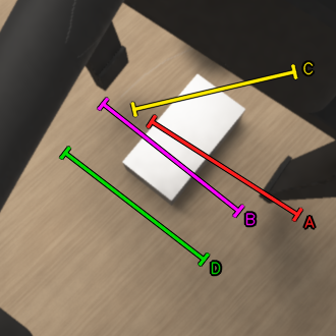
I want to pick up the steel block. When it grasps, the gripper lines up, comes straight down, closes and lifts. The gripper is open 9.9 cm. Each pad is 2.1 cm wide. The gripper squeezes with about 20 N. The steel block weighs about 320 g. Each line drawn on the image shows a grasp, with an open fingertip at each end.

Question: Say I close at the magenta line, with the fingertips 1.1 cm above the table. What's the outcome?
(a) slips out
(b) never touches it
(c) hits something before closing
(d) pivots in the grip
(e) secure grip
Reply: e
